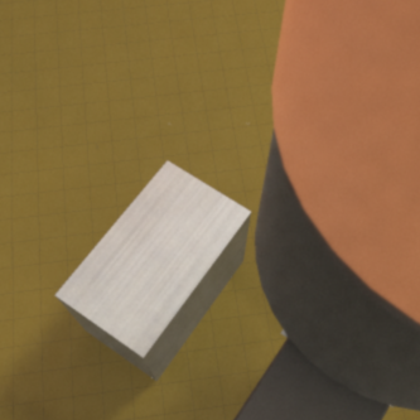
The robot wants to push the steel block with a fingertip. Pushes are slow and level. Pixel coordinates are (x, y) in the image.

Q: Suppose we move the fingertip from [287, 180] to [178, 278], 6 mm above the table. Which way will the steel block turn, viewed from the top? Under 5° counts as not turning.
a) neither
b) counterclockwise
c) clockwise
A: a
